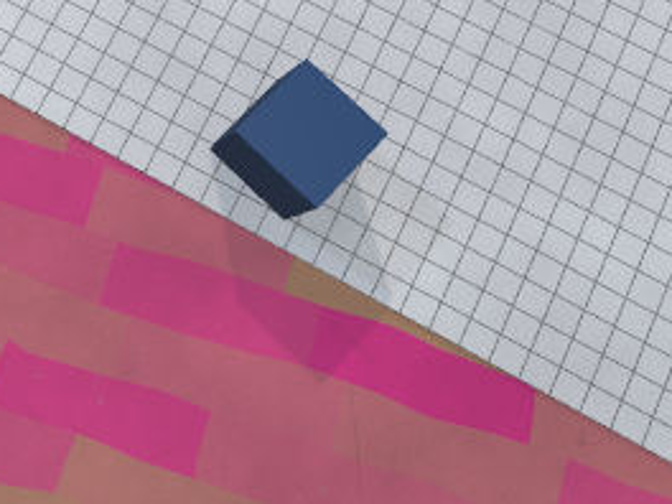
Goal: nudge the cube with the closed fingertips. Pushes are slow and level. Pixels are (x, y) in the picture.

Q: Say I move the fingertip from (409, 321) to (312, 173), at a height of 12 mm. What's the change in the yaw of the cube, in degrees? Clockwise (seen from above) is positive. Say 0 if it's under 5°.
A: 0
